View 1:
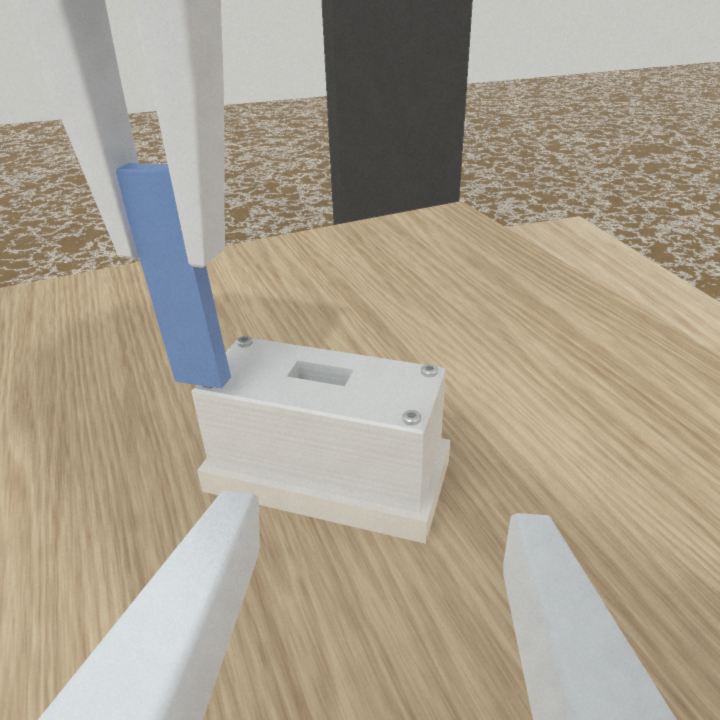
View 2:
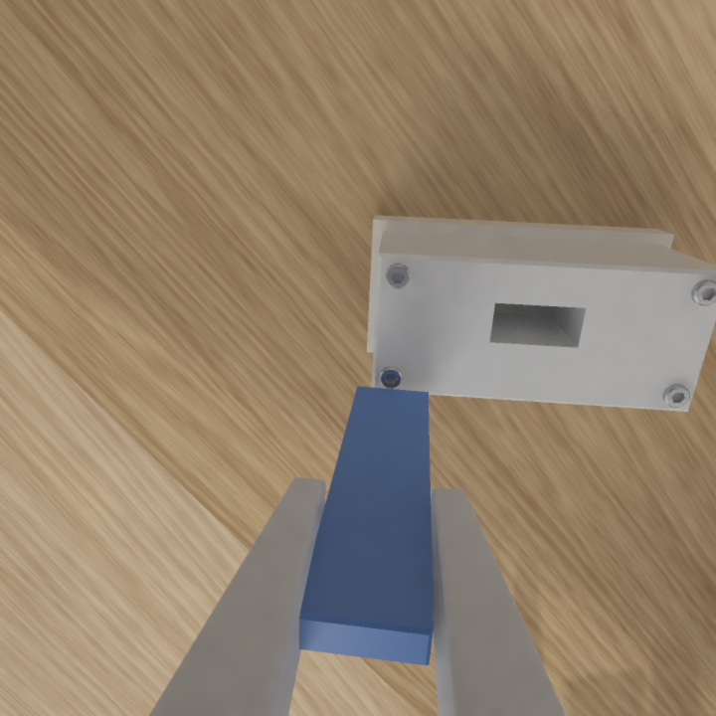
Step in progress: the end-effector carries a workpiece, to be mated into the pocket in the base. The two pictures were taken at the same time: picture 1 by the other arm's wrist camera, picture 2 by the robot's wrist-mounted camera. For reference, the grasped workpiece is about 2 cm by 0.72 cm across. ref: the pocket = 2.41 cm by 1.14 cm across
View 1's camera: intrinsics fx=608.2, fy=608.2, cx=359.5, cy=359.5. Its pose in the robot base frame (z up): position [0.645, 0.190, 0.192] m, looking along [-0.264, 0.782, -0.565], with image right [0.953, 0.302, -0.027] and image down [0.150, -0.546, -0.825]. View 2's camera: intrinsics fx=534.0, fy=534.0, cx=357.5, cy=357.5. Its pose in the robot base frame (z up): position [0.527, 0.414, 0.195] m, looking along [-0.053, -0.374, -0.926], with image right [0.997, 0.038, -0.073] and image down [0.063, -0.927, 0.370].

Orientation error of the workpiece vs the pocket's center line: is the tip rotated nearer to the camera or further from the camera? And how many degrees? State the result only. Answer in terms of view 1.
1° nearer
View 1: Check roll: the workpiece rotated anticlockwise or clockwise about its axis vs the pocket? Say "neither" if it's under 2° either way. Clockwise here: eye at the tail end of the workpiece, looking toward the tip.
neither
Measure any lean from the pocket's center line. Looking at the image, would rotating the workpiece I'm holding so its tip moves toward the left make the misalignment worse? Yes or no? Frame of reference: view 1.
No
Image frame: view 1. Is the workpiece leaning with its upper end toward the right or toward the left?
Its upper end is leaning toward the left.
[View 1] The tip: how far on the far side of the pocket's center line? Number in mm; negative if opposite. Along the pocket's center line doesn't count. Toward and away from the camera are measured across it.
-0.9
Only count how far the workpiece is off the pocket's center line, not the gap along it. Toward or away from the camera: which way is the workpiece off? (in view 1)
Toward the camera
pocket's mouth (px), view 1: (320, 373)
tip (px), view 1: (203, 380)
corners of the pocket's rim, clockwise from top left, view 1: (297, 360), (353, 369), (344, 386), (286, 376)
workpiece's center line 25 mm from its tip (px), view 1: (188, 323)
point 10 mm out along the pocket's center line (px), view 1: (318, 351)
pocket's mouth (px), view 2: (537, 325)
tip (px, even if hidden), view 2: (391, 399)
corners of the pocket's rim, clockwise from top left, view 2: (495, 302), (586, 308), (578, 347), (489, 342)
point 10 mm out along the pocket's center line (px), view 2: (546, 337)
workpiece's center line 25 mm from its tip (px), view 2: (386, 445)
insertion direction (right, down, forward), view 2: [0.07, -0.37, 0.93]
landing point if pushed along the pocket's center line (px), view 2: (392, 392)
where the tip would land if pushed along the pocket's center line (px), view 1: (205, 391)
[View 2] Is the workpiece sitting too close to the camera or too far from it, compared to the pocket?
Too far
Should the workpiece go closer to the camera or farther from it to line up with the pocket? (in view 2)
Closer
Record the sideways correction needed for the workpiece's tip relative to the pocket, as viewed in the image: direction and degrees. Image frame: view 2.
Left, 2°
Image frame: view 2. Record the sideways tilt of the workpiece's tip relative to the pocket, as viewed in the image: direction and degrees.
Right, 2°
